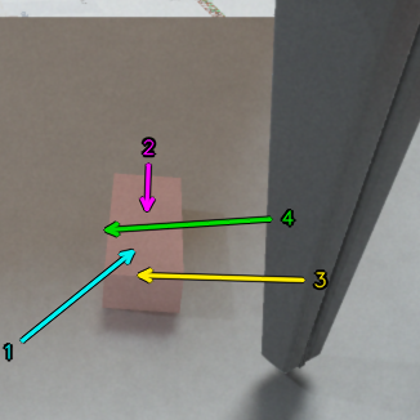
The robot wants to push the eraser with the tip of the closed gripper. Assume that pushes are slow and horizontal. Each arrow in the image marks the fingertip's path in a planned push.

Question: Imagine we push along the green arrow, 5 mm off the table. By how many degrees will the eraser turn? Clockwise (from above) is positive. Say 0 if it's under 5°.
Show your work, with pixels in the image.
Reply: The push goes from [269, 219] to [106, 229].
In the image, it goes mostly left.
The center of mass is at [144, 238].
The push's line passes above the center of mass.
Pushing left, above the center of mass, turns it counterclockwise.
Answer: -51
